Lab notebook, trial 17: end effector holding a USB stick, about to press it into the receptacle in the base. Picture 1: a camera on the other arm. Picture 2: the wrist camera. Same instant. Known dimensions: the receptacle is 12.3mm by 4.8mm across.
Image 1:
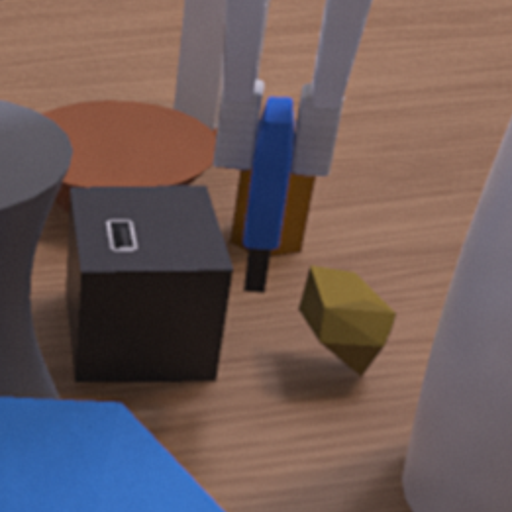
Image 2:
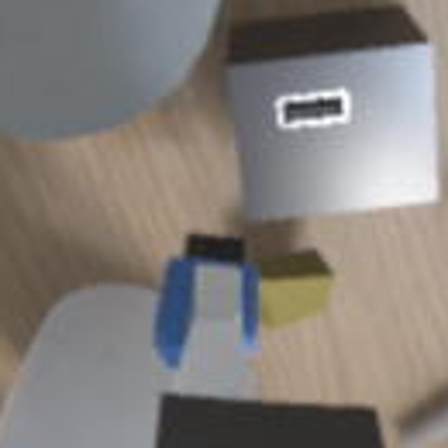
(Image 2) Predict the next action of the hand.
Turn the USB stick 14 degrees counterclockwise, as seen from its back end. Move the USB stick 19.8 mm right and 28.4 mm toward the camera. Then slide it straight in.

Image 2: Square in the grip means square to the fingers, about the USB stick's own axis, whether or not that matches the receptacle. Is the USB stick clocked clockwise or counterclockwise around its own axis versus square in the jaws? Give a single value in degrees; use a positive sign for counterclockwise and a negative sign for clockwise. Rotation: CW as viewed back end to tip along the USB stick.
0
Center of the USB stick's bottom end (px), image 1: (255, 278)
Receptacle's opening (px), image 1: (121, 235)
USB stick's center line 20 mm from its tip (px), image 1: (267, 194)
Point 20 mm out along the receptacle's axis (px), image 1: (127, 155)
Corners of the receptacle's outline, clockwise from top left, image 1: (109, 222), (129, 221), (134, 248), (113, 248)
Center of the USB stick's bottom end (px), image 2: (215, 244)
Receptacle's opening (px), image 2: (313, 109)
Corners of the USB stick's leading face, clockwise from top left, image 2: (187, 231), (245, 238), (243, 256), (185, 249)
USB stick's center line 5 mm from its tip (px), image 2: (213, 256)
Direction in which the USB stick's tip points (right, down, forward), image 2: [0.06, -0.30, 0.95]
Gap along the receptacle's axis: 2.1 mm
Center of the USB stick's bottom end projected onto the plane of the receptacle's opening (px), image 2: (215, 238)
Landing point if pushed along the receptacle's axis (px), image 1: (254, 286)
